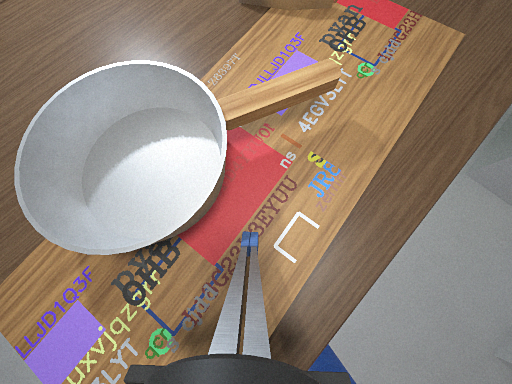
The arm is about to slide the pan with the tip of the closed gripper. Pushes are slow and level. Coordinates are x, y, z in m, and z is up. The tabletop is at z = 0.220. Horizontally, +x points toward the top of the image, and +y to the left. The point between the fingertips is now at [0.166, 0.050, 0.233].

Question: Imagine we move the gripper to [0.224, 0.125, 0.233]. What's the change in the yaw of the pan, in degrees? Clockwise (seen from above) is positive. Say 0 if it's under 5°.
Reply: 0

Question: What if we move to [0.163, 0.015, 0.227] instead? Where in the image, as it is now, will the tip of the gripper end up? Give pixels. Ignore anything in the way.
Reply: [292, 241]
